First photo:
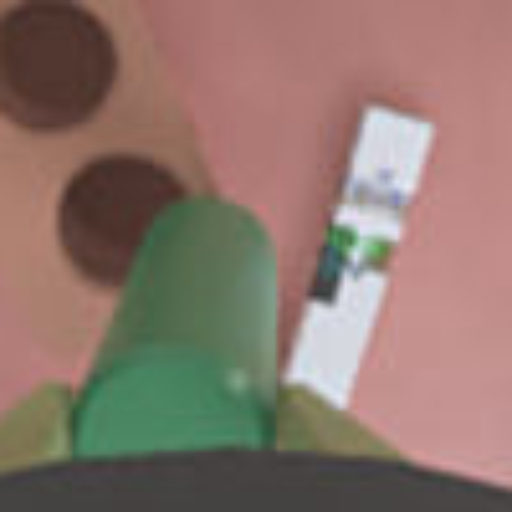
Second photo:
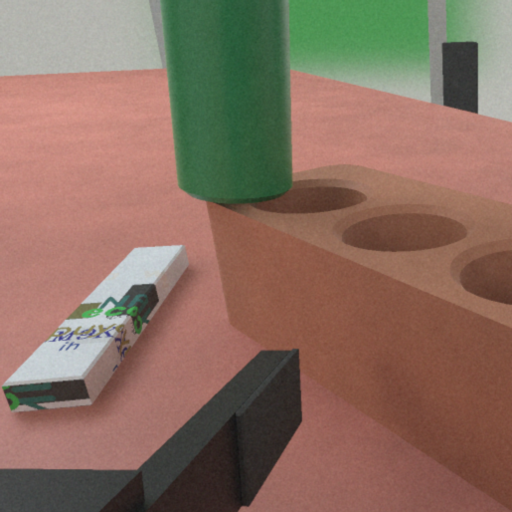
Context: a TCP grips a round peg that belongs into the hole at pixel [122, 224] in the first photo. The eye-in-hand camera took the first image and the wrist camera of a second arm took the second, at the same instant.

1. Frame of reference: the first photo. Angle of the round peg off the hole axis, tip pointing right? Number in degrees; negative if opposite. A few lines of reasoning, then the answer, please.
Tip at x=208, y=259
50 mm back along its center line: x=194, y=328
If it were straight, that would be at x=220, y=332
The difference has a component of 26.5 px left
At about 5.37 px/mm, that's 26.5 / 5.37 = 4.9 mm
Its tail end leans asin(4.9 / 50) = 6° that way, so its tip points right
Answer: 6
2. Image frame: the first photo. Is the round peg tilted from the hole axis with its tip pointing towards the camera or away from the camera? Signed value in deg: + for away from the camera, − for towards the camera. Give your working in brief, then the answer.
If it were straight, the round peg would be seen about 16° from end-on
It's seen about 15° from end-on
Its tail end leans 16 - 15 = 1° towards the camera, so its tip points away from the camera
Answer: 1
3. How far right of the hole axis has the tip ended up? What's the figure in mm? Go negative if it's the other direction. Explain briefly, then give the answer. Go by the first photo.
Tip at x=208, y=259, hole at x=122, y=224
Gap along the axis ≈ 1.5 mm
Pushed straight in, it lands at x=208, y=257
Its miss has a component of 84.4 px right
Scale that way ≈ 4.4 px/mm
Offset = 84.4 / 4.4 = 19.2 mm
Answer: 19.2
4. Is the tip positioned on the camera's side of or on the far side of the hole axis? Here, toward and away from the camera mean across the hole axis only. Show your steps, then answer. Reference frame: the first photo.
The first photo: tip at x=208, y=259, hole at x=122, y=224
The second photo: tip at x=237, y=190, hole at x=312, y=194
Let g be the gap along the axis, d the offset away from the first photo's camera, and s the offset to the right in the first photo
s ≈ 19.2 mm
In the first photo it looks 5.9 mm out along the axis: 0.25 g + 0.96 d - 0.15 s = 5.9
In the second photo it looks 2.8 mm out along the axis: 0.96 g + 0.27 d - 0.05 s = 2.8
Solving: g = 1.5 mm, d = 8.8 mm
Answer: far side
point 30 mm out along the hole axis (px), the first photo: x=118, y=260
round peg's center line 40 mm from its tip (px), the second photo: x=228, y=41
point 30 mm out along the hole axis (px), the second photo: x=299, y=86
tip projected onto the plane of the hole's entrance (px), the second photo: x=238, y=195
